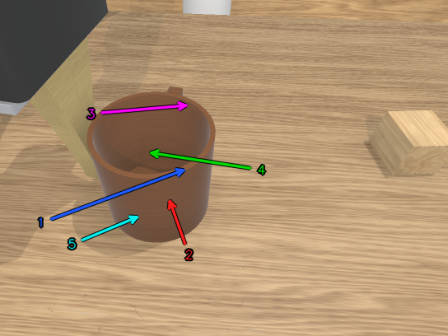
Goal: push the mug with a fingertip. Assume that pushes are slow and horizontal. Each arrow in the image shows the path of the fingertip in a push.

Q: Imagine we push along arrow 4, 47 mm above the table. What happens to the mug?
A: It slides along with almost no turn.
